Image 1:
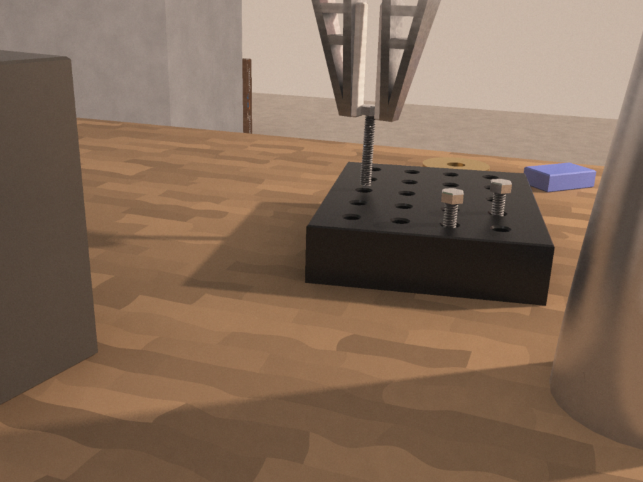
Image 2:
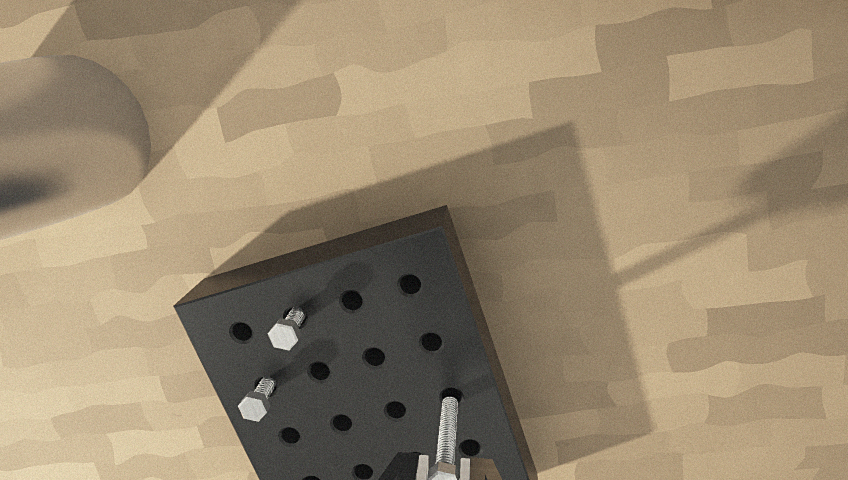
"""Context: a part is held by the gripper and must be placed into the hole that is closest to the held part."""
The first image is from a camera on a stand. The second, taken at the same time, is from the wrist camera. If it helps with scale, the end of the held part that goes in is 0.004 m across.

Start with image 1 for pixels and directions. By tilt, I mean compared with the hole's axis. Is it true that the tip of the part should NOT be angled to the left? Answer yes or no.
yes
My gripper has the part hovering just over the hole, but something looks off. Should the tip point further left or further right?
Further right.
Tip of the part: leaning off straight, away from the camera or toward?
Toward
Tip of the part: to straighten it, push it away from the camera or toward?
Away
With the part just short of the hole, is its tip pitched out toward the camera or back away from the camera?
Out toward the camera
